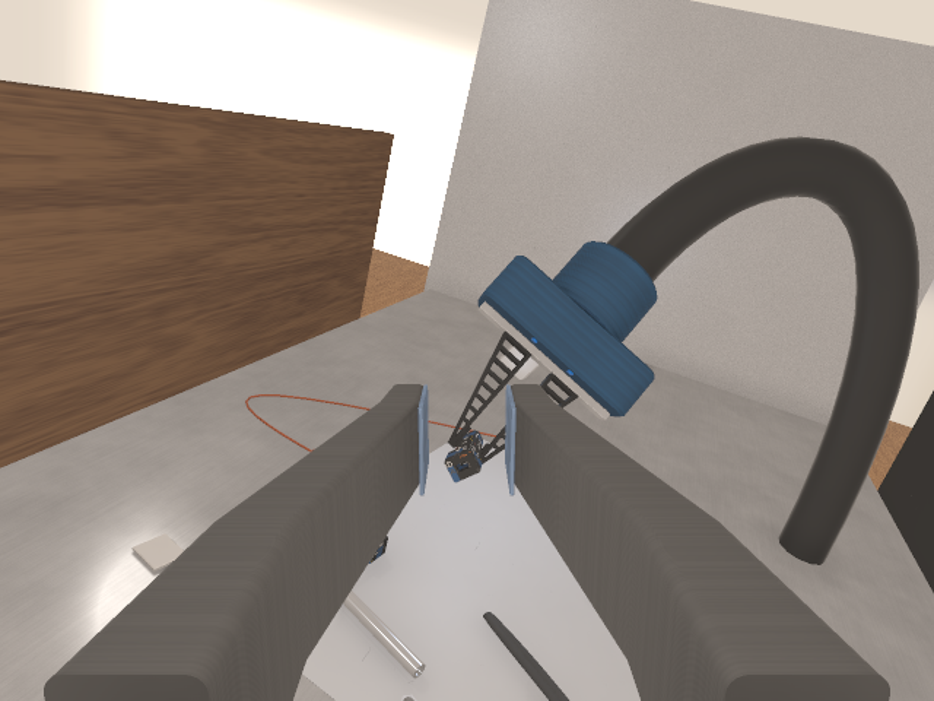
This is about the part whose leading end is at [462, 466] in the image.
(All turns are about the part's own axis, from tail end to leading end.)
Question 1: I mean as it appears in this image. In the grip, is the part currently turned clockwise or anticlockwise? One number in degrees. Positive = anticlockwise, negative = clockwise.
-22
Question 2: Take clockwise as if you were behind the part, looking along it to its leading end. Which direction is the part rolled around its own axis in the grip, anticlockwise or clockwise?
Anticlockwise
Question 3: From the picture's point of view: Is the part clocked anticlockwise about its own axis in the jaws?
No
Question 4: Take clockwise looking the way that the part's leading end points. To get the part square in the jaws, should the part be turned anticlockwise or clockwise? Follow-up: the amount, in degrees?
Clockwise, 22°
